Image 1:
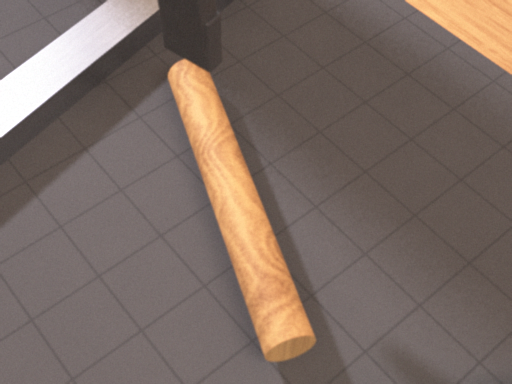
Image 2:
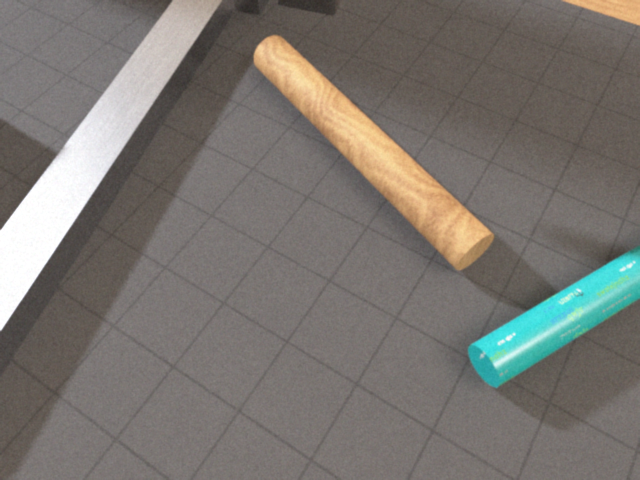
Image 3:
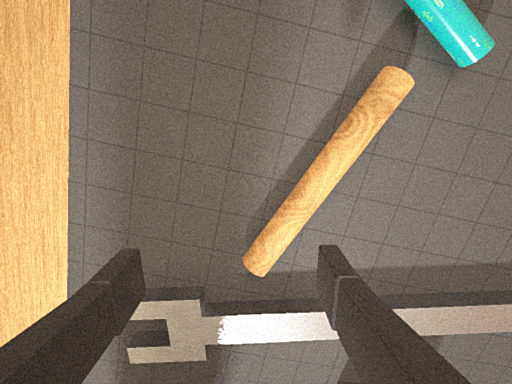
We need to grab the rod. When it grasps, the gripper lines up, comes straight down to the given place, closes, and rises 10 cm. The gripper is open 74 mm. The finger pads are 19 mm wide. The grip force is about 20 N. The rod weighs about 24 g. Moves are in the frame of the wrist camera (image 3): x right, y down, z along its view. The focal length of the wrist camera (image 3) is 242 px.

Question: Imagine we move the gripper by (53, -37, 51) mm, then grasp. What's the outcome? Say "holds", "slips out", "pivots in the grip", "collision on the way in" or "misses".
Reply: holds
